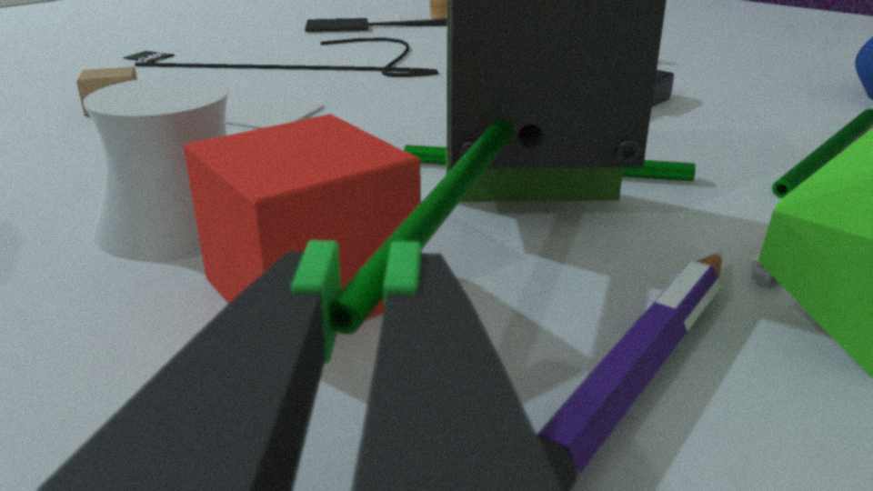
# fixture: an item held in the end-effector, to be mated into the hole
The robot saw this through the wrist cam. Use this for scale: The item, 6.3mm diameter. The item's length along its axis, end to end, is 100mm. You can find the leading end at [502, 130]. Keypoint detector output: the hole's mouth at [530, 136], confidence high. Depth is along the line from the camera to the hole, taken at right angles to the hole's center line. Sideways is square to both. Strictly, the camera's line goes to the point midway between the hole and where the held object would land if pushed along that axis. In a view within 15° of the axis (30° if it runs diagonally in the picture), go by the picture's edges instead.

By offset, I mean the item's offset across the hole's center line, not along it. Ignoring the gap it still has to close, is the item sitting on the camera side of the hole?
Yes

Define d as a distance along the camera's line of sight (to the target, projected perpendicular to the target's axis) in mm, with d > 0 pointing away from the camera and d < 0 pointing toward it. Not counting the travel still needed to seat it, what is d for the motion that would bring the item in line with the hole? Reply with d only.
5.2

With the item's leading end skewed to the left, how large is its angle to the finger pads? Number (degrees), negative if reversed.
-18

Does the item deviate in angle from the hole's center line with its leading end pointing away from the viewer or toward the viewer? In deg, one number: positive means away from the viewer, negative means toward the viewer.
+8

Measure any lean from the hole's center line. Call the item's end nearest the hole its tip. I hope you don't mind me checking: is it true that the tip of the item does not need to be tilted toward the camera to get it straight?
No

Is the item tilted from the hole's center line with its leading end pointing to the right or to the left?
right

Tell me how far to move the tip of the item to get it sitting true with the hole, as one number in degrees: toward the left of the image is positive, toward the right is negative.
19°

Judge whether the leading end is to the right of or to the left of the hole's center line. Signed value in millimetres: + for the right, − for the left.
-6.6

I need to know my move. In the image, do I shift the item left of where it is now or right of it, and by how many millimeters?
Right of it, 6.6 mm

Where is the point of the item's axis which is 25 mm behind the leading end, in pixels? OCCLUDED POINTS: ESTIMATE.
[476, 160]

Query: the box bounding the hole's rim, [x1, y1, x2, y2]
[517, 124, 543, 149]

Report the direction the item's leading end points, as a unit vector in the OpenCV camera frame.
[0.33, -0.43, 0.84]

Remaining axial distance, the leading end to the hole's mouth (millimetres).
1.6 mm

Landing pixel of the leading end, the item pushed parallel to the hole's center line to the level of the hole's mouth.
[501, 128]

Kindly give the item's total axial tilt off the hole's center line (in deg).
20
